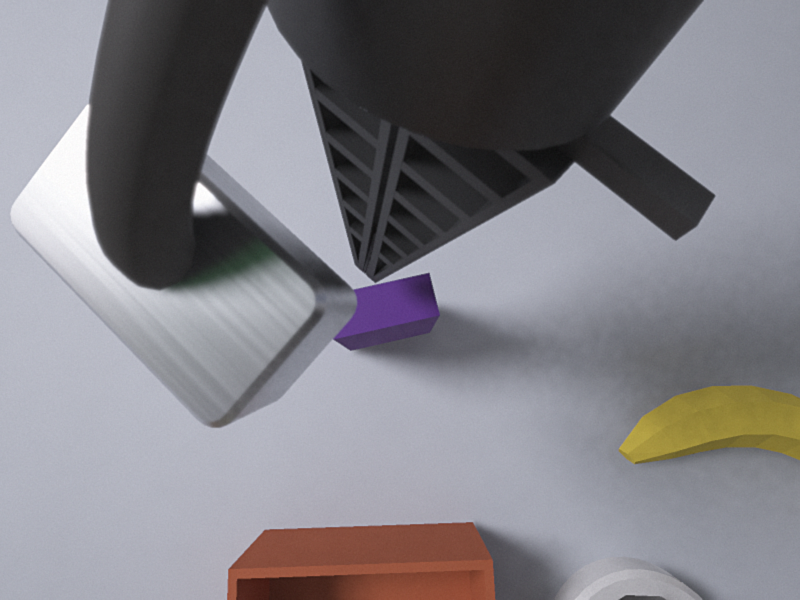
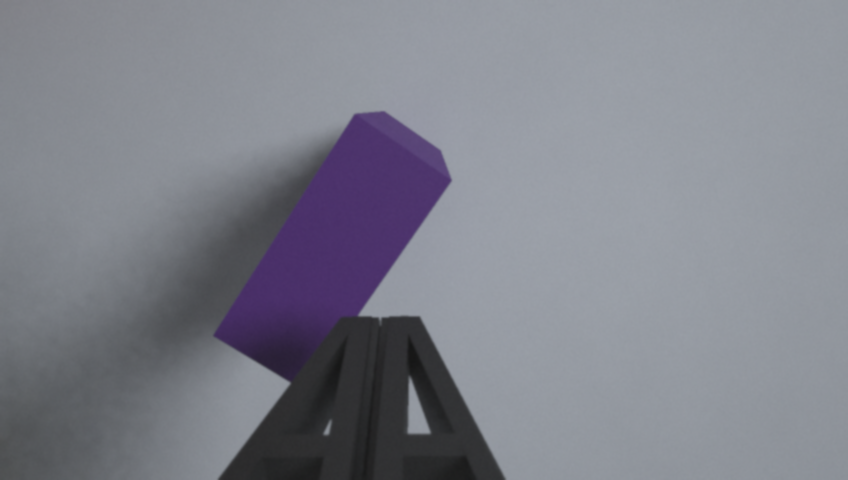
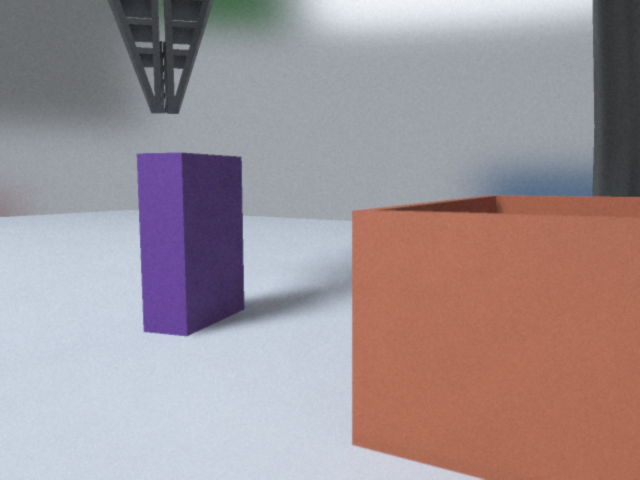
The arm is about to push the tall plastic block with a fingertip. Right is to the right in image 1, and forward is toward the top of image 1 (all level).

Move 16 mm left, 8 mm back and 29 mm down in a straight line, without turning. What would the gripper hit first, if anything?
The tall plastic block
